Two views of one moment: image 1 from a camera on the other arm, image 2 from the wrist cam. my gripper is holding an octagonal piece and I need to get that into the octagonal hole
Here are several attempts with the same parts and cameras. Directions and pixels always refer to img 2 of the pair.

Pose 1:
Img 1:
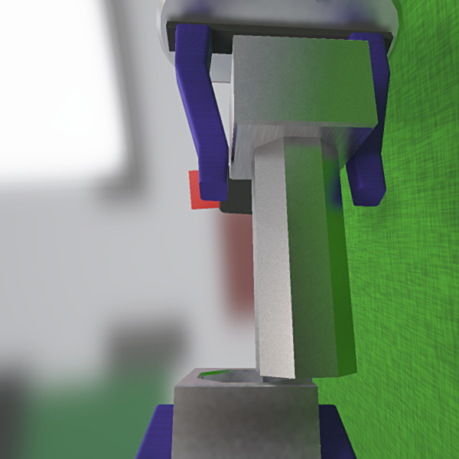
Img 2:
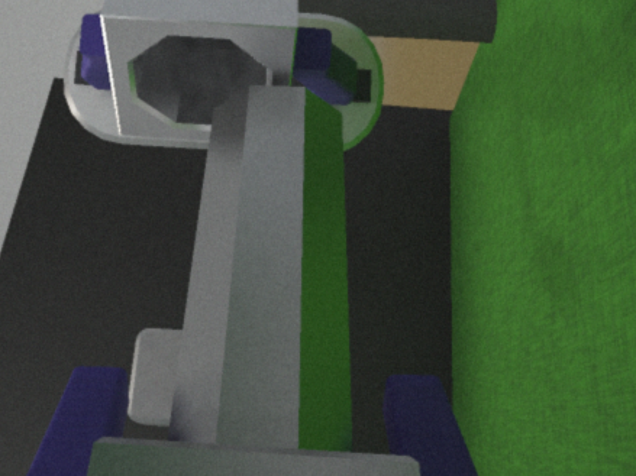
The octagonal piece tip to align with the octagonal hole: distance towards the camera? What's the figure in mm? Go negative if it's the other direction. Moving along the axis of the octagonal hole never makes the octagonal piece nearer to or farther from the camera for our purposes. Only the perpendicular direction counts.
9.5

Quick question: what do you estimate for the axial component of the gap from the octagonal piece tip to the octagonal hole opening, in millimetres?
2.3 mm

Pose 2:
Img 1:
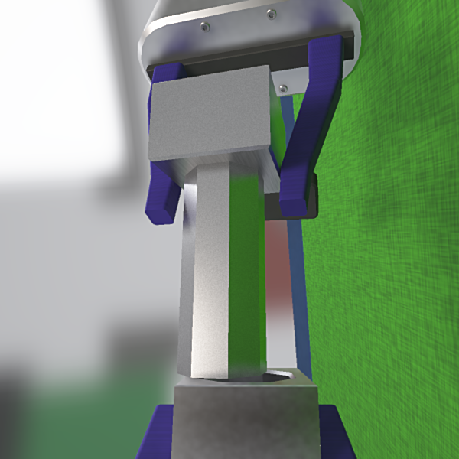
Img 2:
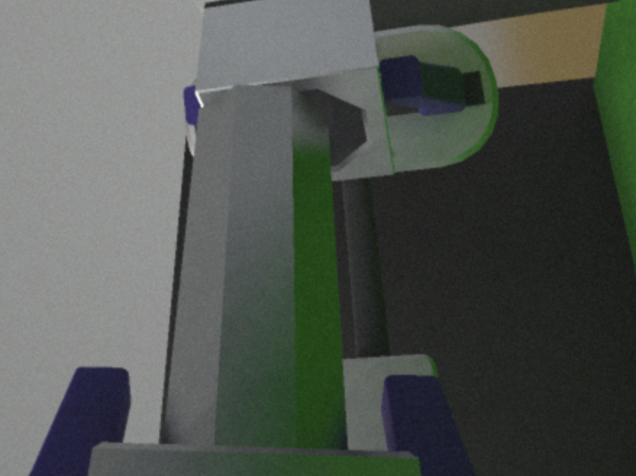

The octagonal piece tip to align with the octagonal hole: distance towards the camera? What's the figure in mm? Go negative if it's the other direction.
-3.6

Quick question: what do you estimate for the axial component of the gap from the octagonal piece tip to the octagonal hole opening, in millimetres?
0.2 mm

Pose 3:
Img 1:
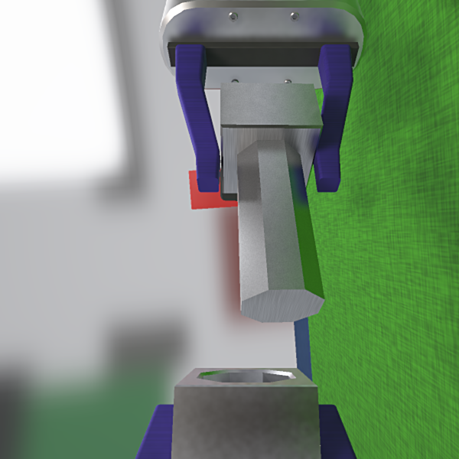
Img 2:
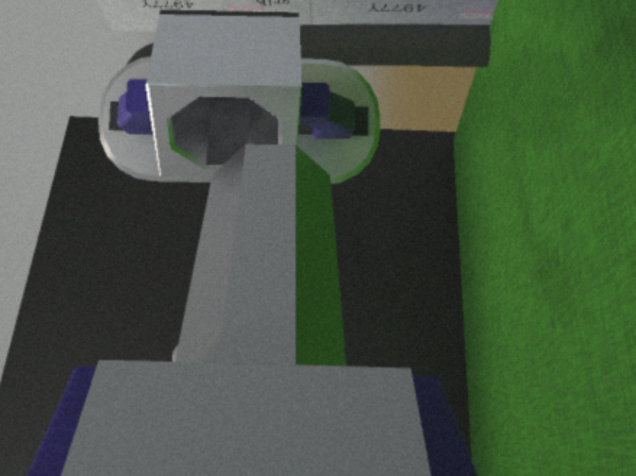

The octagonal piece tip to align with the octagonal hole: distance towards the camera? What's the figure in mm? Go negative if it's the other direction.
-4.7

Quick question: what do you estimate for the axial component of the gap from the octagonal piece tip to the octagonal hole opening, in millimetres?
22.1 mm

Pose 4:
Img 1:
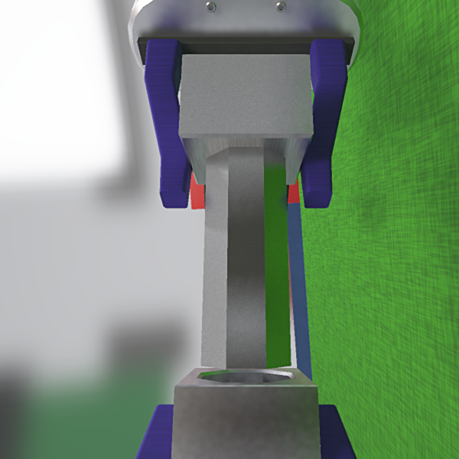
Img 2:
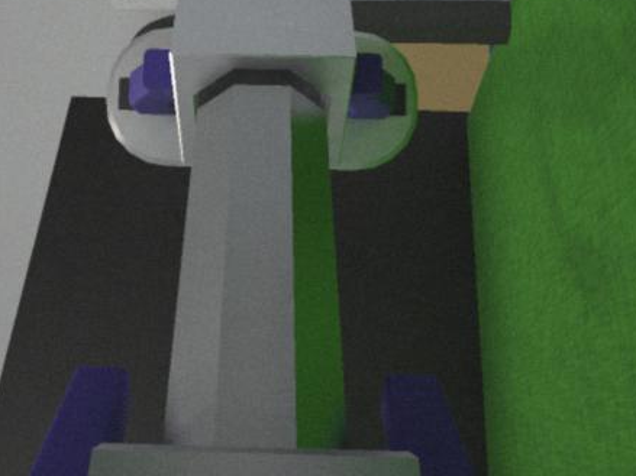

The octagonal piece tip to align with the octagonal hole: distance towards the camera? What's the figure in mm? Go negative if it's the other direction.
0.0

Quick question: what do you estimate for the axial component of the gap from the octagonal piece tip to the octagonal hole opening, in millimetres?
3.5 mm

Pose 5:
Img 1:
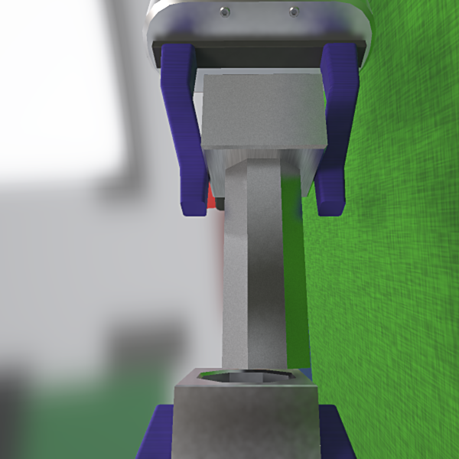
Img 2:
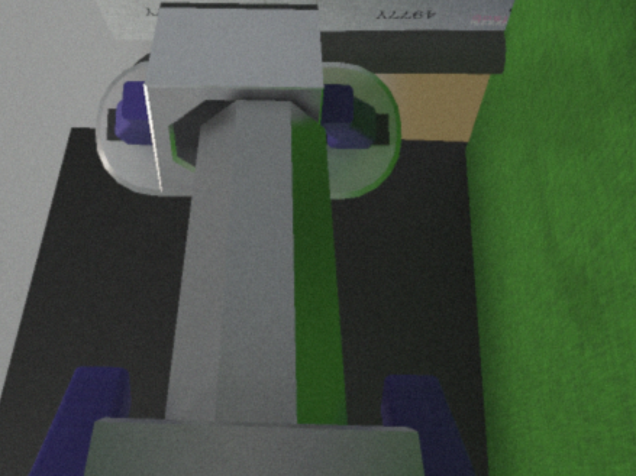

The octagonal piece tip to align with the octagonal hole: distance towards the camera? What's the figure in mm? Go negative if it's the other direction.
-2.8

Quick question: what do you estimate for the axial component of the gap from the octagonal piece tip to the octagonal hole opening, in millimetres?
2.1 mm
